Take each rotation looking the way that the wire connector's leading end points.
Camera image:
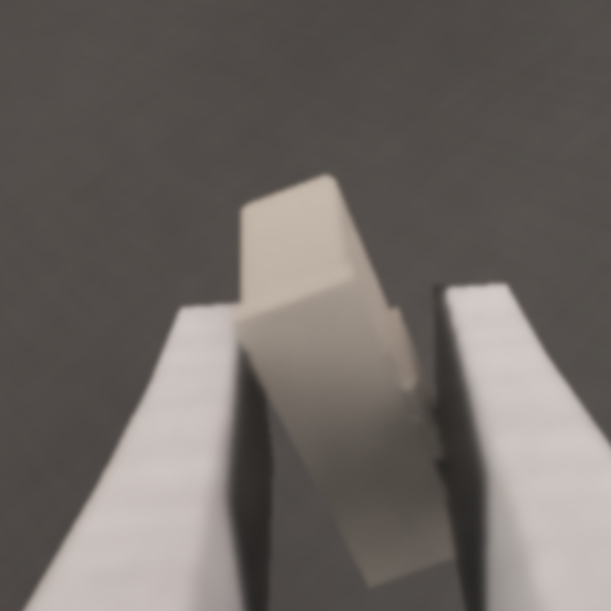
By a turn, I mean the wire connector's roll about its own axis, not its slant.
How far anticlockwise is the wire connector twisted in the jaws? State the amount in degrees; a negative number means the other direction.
+17
